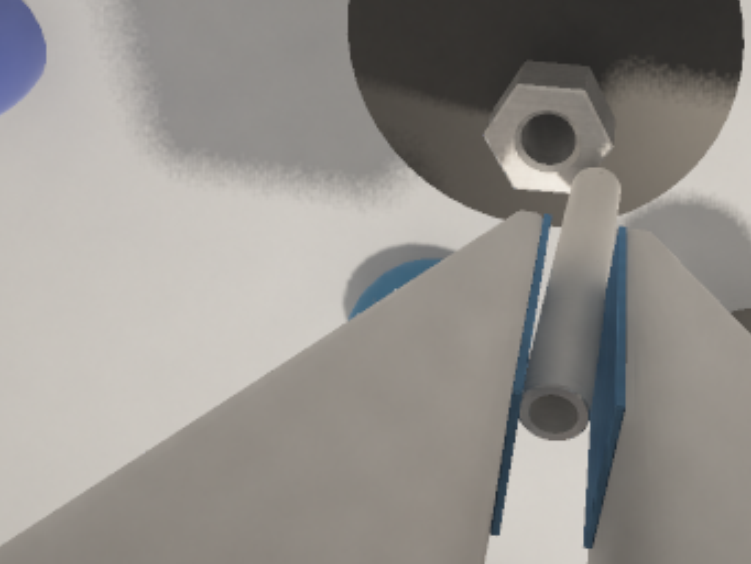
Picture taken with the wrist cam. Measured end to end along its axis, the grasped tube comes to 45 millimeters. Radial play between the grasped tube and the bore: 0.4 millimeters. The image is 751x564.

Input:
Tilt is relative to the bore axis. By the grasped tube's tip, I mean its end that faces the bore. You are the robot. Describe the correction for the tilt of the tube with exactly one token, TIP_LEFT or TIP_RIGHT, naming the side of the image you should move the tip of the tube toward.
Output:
TIP_LEFT

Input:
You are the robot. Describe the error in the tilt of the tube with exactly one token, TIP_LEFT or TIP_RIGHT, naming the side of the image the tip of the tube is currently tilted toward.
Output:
TIP_RIGHT

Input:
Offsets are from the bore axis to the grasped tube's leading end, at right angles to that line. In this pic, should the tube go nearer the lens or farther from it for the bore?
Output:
Nearer

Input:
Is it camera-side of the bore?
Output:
No.

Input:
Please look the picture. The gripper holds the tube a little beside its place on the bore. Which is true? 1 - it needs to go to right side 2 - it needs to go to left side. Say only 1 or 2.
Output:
2

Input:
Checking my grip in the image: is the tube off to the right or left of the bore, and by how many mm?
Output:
Right, 7.4 mm

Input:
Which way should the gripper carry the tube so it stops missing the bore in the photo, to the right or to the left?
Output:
It should carry it to the left.
